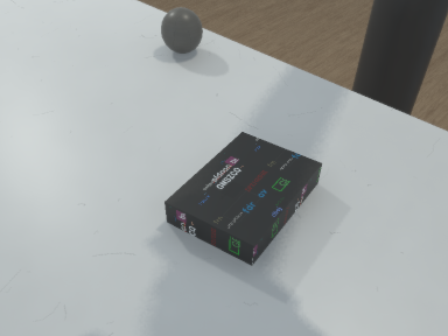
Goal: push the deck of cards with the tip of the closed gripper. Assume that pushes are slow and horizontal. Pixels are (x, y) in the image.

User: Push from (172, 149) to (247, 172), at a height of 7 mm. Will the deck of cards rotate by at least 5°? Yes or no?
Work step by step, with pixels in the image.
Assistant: In the image, it goes mostly right.
The center of mass is at (246, 192).
The push's line passes above the center of mass.
Pushing right, above the center of mass, turns it clockwise.
Answer: Yes
